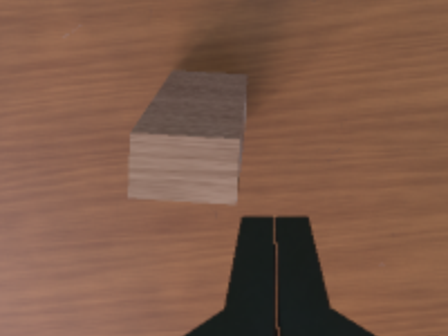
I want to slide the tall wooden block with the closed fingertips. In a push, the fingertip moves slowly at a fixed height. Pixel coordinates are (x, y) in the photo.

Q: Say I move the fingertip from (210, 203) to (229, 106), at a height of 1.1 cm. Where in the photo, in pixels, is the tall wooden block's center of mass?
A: (198, 125)

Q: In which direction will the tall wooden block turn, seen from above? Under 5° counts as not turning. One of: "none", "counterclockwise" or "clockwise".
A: counterclockwise
